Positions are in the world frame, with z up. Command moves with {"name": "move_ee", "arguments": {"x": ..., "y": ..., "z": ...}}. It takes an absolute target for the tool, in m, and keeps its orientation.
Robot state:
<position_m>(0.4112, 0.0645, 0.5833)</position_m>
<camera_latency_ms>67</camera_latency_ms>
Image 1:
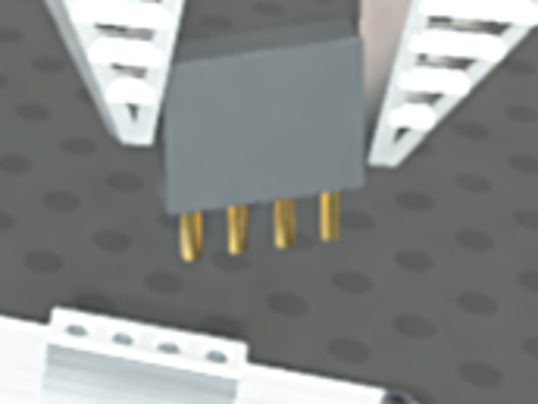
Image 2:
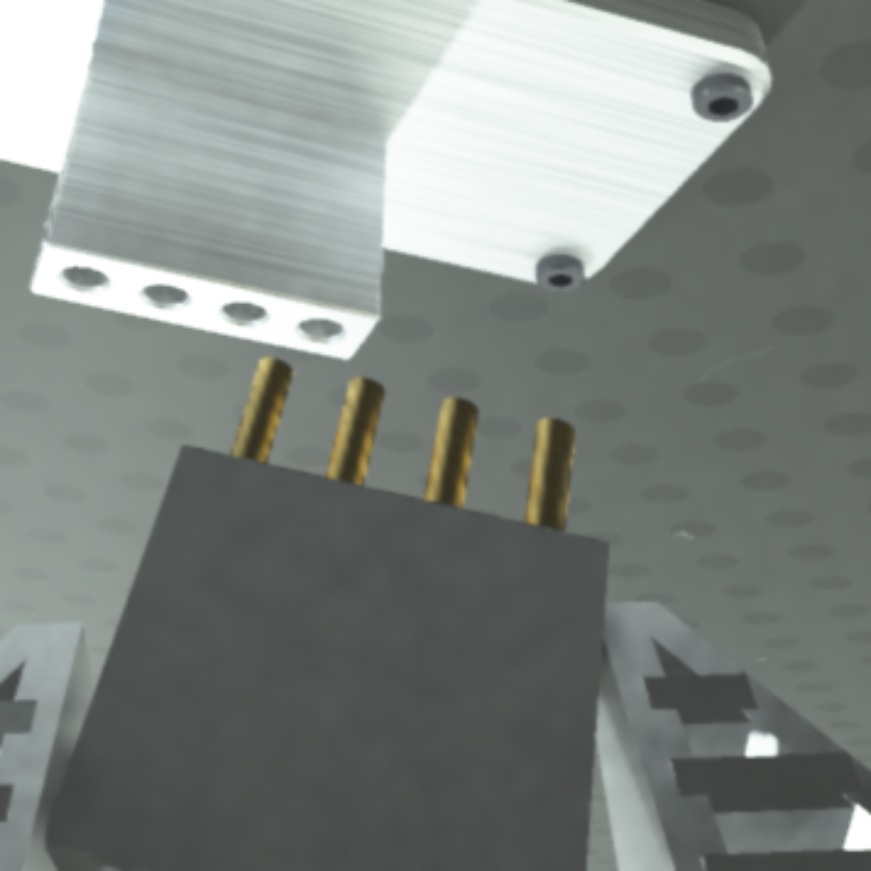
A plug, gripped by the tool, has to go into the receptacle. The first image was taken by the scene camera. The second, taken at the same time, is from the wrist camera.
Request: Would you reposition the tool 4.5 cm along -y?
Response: {"name": "move_ee", "arguments": {"x": 0.4112, "y": 0.0195, "z": 0.5833}}
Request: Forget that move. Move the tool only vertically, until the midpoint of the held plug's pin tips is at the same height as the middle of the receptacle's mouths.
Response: {"name": "move_ee", "arguments": {"x": 0.4112, "y": 0.0645, "z": 0.5703}}
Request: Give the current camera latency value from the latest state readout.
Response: 67 ms
